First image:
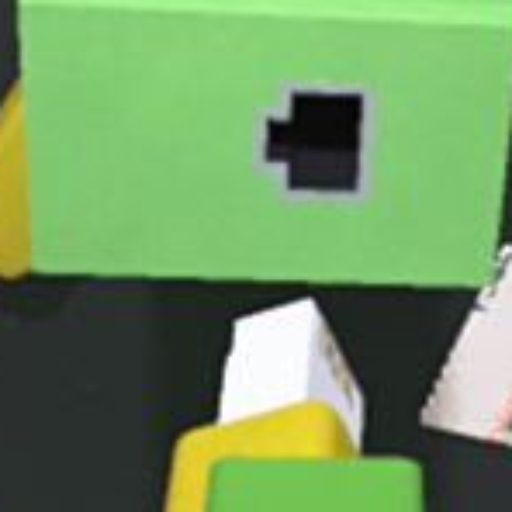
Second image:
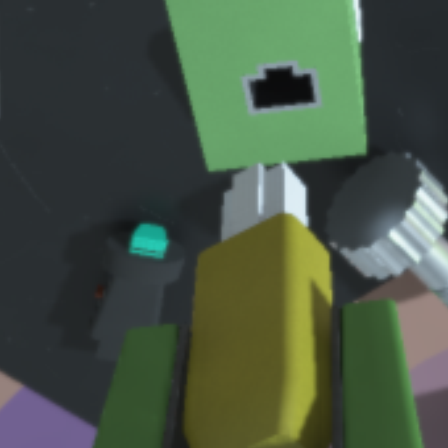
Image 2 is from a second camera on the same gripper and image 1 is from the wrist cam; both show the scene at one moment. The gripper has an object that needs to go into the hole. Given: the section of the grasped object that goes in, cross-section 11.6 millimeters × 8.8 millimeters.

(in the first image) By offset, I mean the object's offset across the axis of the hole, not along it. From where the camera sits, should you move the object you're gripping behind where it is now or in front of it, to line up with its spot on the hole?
In front
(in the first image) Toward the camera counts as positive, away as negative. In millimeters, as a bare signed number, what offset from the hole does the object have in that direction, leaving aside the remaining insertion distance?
-2
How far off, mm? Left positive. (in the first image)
1 mm
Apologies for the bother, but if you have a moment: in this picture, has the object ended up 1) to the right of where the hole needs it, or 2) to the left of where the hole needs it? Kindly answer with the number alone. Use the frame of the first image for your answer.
2
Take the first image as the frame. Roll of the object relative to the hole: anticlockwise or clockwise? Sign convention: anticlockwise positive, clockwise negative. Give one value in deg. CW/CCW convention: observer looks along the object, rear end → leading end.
23.9
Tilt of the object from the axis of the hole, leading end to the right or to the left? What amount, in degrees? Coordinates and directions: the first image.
0.6 degrees right
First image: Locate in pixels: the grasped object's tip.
(300, 358)
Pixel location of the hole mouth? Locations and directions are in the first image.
(324, 142)
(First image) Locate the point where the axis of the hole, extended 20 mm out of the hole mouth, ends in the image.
(316, 280)
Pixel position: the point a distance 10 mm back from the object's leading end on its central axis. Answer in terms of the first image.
(293, 442)
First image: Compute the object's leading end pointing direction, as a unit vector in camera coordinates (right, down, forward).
[-0.06, -0.48, 0.87]
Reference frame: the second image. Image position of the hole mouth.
(282, 91)
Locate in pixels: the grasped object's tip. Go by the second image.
(264, 189)
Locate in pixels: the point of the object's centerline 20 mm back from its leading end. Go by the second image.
(263, 280)
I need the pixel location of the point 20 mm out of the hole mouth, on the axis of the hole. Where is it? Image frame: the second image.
(278, 160)
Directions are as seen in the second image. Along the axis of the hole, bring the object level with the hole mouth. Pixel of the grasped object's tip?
(271, 88)
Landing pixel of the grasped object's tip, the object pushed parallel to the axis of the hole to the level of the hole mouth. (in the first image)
(314, 158)
